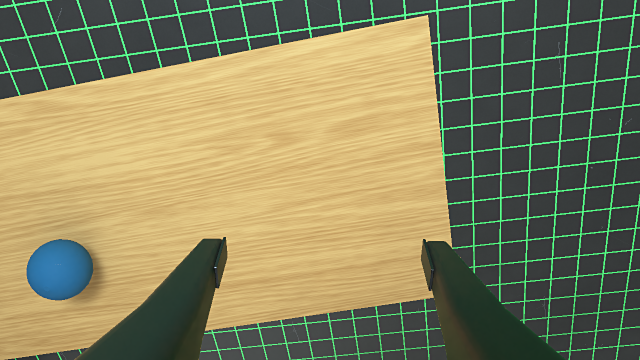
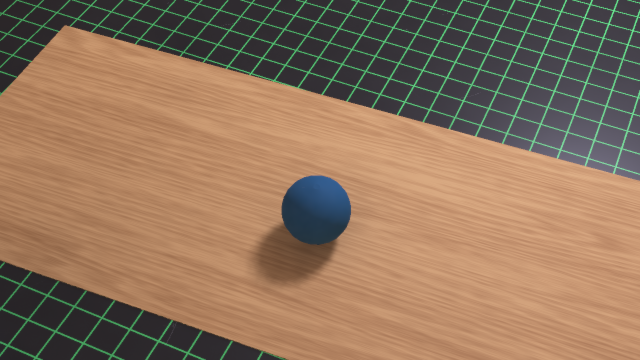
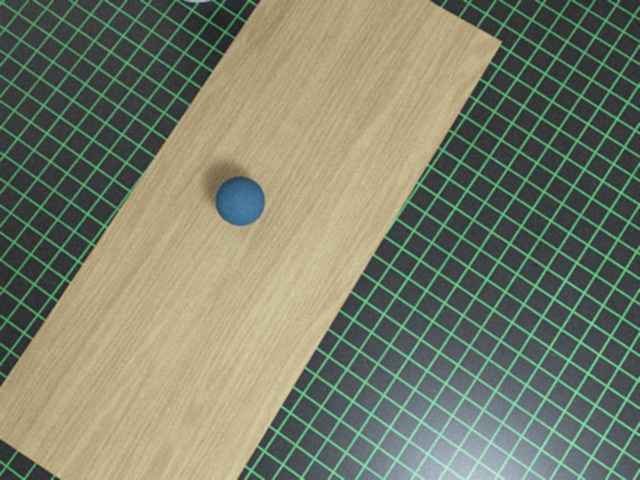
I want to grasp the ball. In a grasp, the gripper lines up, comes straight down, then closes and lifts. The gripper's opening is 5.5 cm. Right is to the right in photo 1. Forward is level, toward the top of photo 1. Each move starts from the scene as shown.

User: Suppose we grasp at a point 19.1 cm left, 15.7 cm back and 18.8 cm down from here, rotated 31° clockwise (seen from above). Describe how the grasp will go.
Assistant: It's held firmly, and lifts cleanly.

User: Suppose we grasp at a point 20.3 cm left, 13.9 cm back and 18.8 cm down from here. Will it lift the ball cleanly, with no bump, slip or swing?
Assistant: No

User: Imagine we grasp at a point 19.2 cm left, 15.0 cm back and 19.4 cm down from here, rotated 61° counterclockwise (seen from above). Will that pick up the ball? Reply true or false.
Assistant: true
